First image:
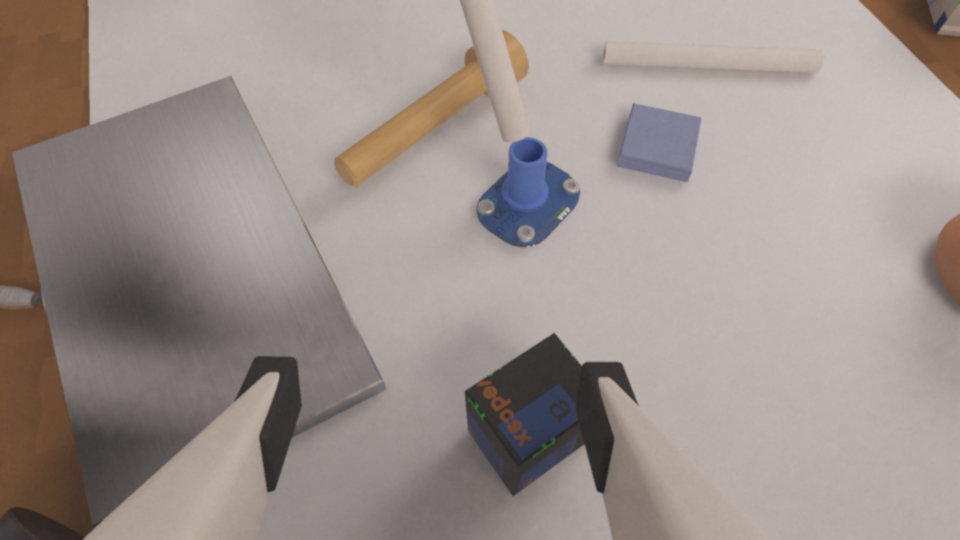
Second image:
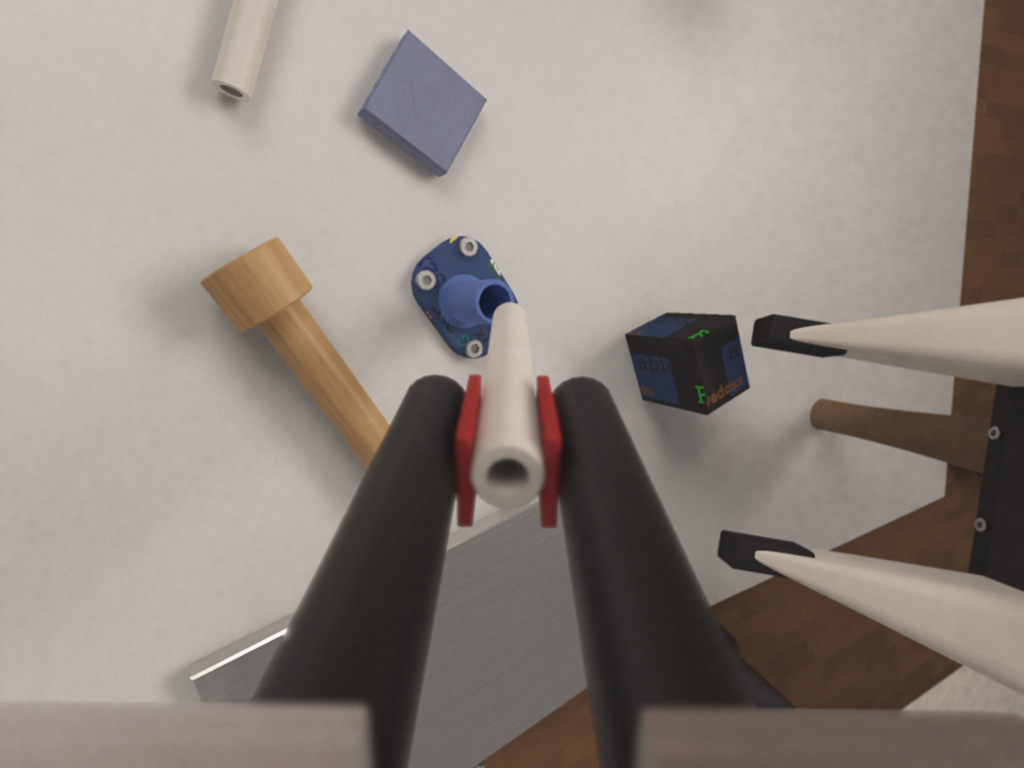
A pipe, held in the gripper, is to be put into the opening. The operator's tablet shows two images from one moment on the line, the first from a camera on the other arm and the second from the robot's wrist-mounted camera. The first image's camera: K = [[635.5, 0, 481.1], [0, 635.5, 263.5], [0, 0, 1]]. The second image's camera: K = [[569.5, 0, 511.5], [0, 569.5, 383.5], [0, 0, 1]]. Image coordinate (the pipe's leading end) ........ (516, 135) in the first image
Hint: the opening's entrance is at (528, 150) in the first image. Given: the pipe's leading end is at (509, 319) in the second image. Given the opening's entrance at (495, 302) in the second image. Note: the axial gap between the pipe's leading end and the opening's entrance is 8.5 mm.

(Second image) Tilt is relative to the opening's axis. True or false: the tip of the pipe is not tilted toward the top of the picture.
False
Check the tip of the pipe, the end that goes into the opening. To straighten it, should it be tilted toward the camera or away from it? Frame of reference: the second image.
Toward the camera
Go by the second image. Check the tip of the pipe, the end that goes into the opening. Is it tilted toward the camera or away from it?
Away from it
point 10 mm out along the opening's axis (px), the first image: (529, 129)
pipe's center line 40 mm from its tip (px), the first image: (478, 8)
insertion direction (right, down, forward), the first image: [0.01, 0.52, 0.85]
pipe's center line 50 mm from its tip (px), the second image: (509, 379)
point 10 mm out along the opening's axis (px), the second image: (512, 302)
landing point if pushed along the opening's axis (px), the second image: (495, 318)
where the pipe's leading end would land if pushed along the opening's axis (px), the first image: (515, 153)
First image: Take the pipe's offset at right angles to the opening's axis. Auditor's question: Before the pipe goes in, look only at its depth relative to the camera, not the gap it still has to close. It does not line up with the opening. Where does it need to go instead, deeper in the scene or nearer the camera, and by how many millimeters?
Deeper in the scene, 2 mm
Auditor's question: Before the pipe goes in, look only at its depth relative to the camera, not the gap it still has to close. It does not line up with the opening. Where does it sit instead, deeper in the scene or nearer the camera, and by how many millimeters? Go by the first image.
Nearer the camera, 2 mm
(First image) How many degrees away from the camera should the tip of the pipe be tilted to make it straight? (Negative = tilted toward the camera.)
24°
